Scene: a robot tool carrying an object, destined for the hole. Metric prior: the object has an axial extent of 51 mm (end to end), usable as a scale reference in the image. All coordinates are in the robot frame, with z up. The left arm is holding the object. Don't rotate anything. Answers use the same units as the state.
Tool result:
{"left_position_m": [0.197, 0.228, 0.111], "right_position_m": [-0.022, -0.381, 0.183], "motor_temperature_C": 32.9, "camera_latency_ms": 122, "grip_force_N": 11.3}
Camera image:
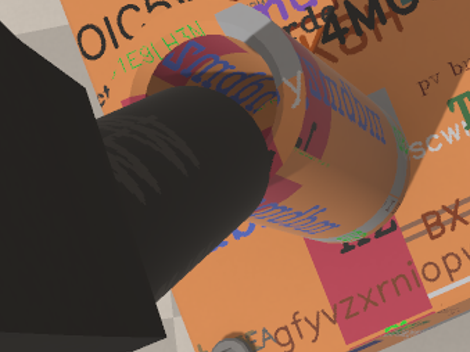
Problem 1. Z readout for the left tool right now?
0.111
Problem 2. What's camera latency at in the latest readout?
122 ms
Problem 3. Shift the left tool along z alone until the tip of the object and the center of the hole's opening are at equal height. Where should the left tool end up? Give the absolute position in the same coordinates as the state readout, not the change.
[0.197, 0.228, 0.102]
